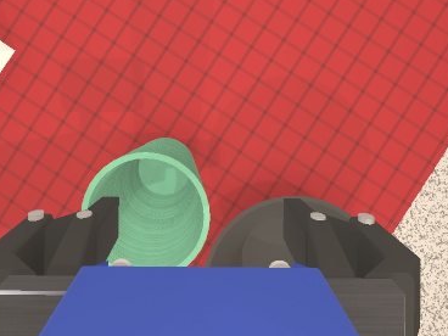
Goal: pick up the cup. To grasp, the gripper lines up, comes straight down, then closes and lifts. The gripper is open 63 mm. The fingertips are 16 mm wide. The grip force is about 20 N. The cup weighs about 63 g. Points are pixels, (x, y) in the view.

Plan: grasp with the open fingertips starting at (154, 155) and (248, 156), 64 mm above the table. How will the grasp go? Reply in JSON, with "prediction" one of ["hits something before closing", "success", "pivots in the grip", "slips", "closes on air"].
{"prediction": "hits something before closing"}
